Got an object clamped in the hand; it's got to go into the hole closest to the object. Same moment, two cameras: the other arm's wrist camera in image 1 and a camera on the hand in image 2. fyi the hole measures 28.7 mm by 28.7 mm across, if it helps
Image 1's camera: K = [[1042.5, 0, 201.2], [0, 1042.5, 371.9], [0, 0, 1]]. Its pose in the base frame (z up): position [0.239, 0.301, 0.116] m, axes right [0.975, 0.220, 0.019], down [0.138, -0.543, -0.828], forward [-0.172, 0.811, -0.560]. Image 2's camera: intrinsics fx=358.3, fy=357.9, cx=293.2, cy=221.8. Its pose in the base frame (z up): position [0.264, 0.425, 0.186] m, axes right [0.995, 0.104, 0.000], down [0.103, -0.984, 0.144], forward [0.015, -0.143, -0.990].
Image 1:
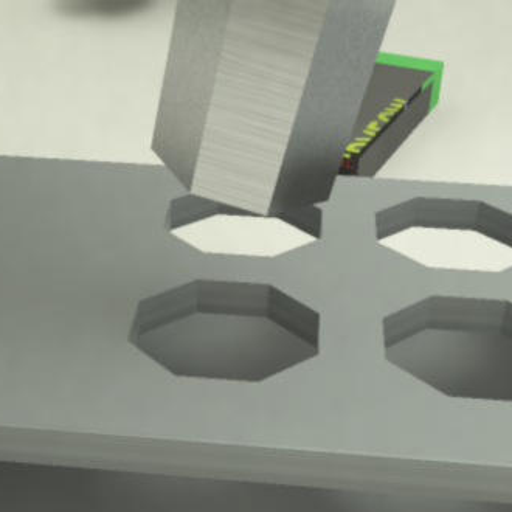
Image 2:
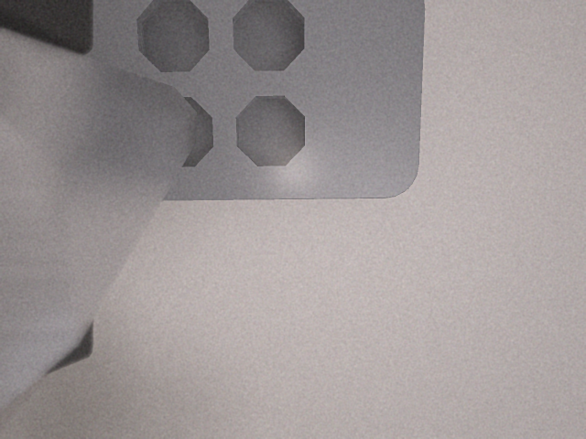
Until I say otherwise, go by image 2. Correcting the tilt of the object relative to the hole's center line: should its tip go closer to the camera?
Yes
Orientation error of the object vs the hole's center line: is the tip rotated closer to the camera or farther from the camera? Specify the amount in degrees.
Farther, 14°
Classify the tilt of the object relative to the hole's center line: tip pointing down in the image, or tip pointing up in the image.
Up
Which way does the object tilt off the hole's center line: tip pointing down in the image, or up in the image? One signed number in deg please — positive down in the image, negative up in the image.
-6
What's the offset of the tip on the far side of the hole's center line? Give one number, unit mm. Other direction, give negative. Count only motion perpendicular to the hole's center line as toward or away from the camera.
-1.9
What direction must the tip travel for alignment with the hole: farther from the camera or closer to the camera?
Farther
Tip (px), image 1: (246,154)
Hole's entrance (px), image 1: (225,326)
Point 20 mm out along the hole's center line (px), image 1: (229,207)
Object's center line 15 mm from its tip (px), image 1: (271,57)
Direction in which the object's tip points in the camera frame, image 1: [-0.19, 0.69, 0.70]
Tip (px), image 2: (158,124)
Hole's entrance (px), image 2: (178,132)
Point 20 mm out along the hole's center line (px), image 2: (161,126)
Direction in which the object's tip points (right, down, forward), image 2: [-0.19, -0.31, 0.93]
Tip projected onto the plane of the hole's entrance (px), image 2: (183,132)
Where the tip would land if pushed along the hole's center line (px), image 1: (238,327)
